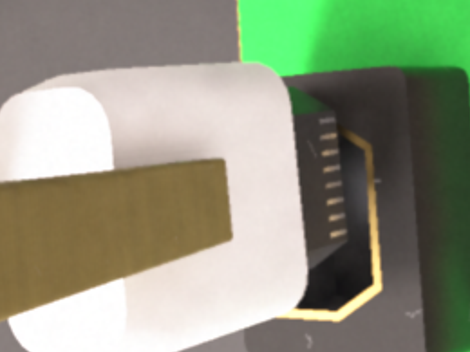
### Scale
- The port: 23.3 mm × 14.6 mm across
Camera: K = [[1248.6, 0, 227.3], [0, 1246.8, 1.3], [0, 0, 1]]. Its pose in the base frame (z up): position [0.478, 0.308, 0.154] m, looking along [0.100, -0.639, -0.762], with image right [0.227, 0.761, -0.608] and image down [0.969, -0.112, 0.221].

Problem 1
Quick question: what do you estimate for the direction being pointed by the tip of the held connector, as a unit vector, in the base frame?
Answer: [0.22, -0.07, -0.97]
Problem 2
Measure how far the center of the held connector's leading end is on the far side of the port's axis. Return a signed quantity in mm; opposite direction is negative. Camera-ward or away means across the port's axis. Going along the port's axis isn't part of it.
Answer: 2.0
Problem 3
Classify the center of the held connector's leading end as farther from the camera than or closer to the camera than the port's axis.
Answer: farther
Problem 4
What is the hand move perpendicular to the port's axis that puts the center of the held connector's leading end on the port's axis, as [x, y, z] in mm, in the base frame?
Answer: [5.0, 2.5, 1.4]
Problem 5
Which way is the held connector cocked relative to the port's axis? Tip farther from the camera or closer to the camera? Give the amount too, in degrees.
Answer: 4 degrees farther
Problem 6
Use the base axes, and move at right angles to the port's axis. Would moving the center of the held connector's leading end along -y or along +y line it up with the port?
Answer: +y
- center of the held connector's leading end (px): [294, 177]
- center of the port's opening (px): [321, 217]
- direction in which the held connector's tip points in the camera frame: [0.59, 0.01, 0.81]
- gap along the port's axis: 1.7 mm
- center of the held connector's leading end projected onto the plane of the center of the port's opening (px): [303, 176]
